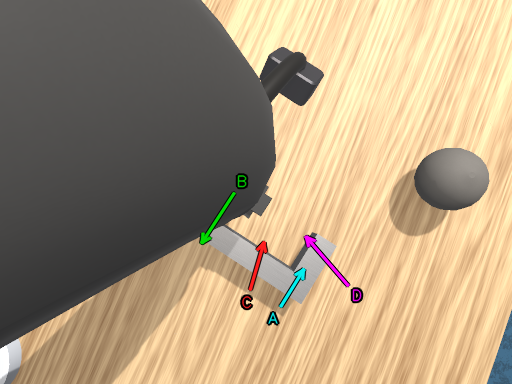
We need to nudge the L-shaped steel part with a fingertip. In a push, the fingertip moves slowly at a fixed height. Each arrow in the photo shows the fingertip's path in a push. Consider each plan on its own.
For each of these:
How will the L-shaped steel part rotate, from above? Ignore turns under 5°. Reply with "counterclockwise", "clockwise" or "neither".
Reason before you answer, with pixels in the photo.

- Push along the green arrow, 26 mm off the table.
Center of mass: [268, 257]
Path: [234, 193] to [202, 242]
Looking along the push, its line passes 70 mm right of the center of mass.
Pushing on the right turns it counterclockwise.
Answer: counterclockwise

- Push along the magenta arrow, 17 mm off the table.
Center of mass: [268, 257]
Path: [347, 285] to [306, 237]
Looking along the push, its line passes 46 mm right of the center of mass.
Pushing on the right turns it counterclockwise.
Answer: counterclockwise
